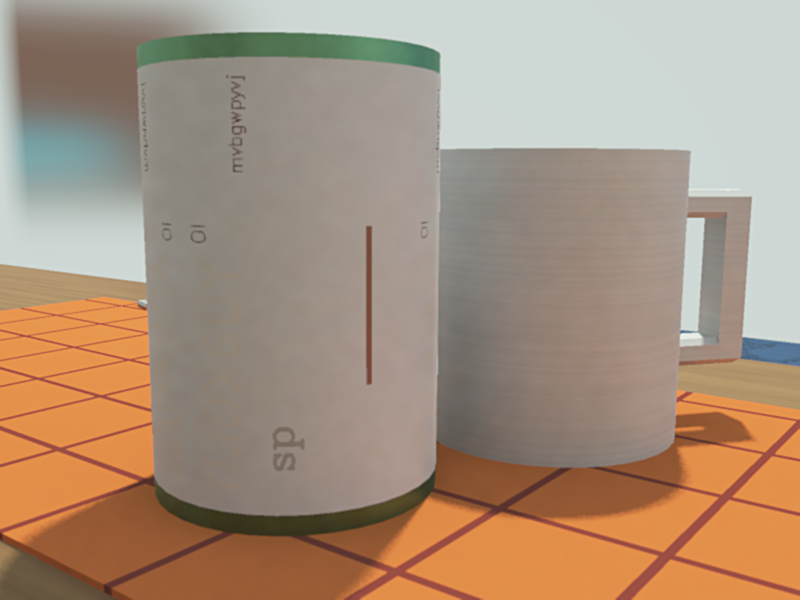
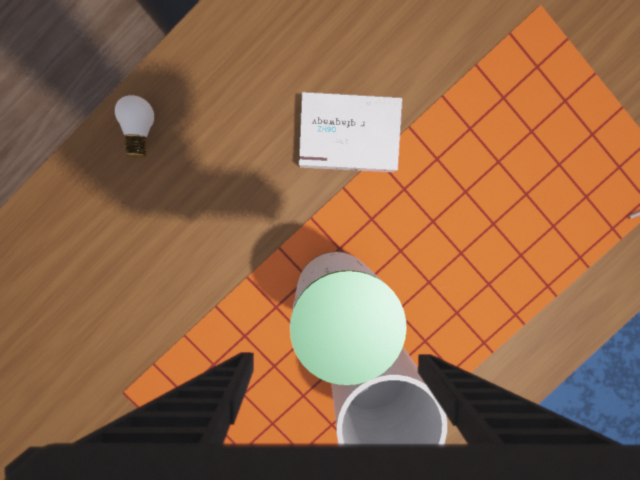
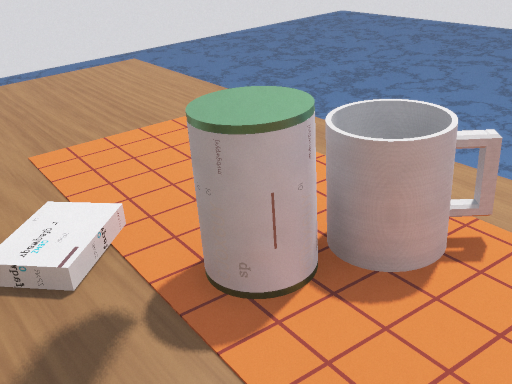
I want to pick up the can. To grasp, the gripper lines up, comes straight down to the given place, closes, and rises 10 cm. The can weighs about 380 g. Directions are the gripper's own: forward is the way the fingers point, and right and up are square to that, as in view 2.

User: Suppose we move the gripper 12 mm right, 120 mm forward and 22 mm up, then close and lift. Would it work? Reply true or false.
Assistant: false

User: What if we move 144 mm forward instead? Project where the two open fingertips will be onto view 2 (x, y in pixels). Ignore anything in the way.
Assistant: (285, 281) and (360, 282)

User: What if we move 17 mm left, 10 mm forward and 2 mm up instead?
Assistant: (215, 345) and (367, 346)

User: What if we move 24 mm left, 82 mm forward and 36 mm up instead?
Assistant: (237, 242) and (337, 243)

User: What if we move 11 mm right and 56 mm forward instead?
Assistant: (292, 315) and (404, 316)
